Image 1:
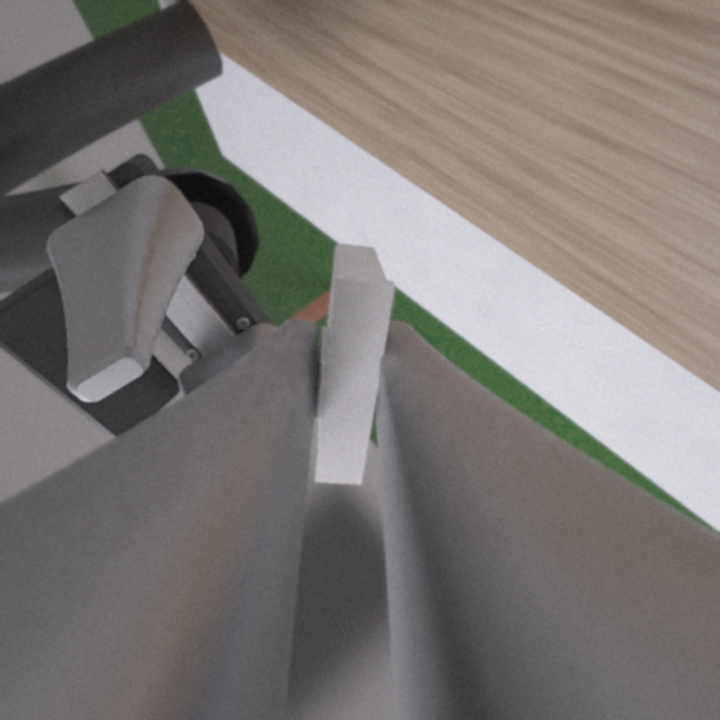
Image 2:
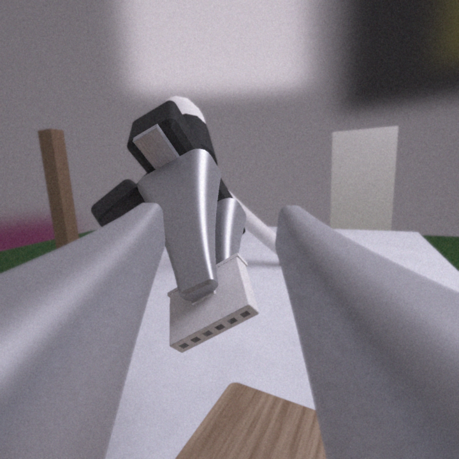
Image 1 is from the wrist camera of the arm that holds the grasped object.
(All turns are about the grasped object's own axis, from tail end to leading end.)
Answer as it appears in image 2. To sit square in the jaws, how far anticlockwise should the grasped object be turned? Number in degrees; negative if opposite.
-6
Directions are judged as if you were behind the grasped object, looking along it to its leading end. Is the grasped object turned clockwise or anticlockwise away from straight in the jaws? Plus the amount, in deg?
6° clockwise
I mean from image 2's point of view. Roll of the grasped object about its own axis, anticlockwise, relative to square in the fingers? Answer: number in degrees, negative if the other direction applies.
+6
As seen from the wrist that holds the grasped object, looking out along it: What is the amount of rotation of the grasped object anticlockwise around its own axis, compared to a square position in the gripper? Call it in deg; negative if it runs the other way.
-6
